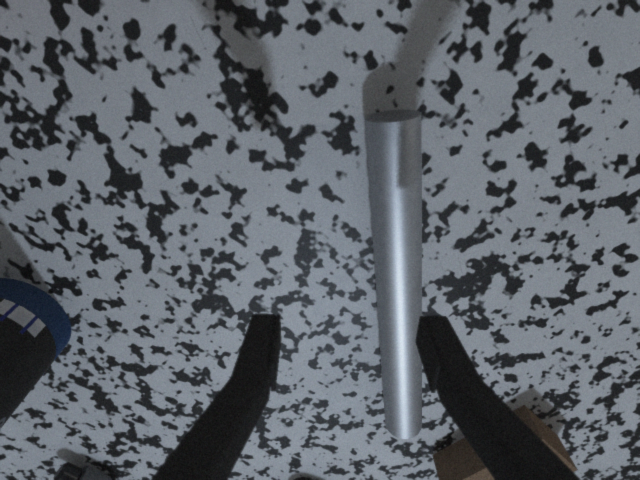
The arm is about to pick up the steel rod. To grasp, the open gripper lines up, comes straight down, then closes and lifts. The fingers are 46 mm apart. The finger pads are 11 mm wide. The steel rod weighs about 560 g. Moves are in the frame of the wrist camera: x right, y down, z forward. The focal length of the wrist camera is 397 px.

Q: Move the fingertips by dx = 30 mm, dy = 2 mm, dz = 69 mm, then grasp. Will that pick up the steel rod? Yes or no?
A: Yes
